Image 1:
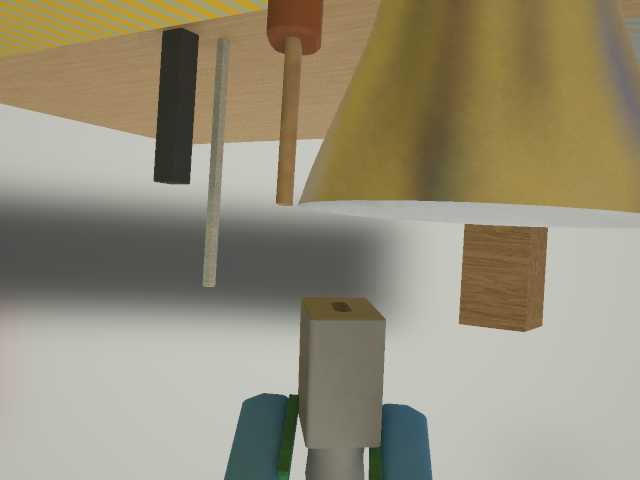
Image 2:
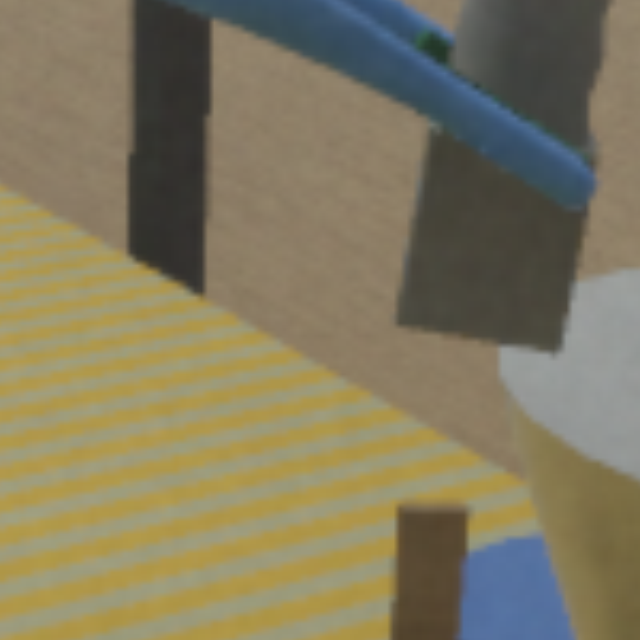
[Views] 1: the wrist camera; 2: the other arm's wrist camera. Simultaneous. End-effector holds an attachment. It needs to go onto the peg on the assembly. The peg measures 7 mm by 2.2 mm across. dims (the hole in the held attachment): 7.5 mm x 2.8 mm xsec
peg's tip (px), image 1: (284, 204)
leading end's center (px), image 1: (340, 306)
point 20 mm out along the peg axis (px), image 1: (276, 335)
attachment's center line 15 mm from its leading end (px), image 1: (337, 398)
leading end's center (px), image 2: (477, 323)
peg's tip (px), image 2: (434, 507)
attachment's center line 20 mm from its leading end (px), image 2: (513, 127)
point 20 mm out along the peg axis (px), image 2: (448, 312)
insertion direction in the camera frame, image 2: [-0.04, 0.89, 0.45]
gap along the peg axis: 15.5 mm
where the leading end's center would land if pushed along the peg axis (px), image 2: (466, 467)
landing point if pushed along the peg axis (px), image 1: (346, 209)
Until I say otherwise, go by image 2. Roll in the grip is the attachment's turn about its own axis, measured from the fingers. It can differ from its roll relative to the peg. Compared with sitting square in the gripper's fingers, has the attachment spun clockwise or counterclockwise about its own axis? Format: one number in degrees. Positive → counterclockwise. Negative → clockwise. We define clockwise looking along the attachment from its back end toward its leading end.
-9
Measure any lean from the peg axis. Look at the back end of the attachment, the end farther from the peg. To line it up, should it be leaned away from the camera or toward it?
Toward it
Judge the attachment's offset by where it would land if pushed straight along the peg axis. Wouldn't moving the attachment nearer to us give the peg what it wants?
Yes
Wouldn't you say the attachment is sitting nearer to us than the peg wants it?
No
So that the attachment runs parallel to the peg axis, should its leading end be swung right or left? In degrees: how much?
right, 6°
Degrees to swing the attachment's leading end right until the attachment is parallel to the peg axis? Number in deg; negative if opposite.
6
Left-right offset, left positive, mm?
-2.9 mm
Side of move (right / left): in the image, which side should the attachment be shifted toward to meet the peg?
Left
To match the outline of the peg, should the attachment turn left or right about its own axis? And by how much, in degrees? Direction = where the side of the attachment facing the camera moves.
right, 8°
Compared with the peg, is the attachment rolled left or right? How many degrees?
left, 8°
